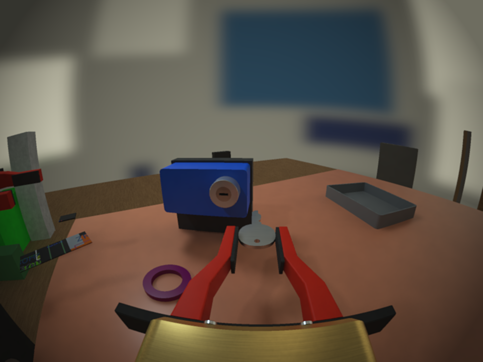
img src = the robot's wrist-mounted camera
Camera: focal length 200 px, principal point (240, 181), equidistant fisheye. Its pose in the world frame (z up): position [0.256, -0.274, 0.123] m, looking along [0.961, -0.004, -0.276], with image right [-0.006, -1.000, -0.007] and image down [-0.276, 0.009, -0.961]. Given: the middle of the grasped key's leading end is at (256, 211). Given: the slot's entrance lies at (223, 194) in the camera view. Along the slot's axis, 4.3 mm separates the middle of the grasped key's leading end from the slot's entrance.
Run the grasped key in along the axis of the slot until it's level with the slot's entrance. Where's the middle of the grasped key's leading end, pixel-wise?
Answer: (256, 209)
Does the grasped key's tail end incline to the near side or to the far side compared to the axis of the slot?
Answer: Far side
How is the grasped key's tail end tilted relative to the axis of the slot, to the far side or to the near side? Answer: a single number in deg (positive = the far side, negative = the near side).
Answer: 4
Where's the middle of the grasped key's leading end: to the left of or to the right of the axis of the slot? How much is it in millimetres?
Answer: Right, 31.3 mm
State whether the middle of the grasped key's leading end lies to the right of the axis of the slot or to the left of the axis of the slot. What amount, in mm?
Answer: Right, 31.3 mm
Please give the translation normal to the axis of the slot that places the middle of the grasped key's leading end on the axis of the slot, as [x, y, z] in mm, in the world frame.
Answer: [3.8, 28.5, 12.6]
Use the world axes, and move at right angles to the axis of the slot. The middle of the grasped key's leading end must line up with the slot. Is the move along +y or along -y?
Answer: +y
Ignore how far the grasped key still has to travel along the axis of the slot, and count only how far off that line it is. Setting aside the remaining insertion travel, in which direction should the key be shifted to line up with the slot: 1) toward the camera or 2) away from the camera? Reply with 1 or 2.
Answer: 1
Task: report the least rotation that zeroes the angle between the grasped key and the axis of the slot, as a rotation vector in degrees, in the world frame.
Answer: [1, 6, -3]
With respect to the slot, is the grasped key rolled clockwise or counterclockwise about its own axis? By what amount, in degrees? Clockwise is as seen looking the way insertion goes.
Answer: Unclear from this view: somewhere between 5° clockwise and 24° counterclockwise. I'd look again from closer, or from another side.
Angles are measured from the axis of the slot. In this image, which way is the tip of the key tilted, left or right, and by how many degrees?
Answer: Left, 5 degrees
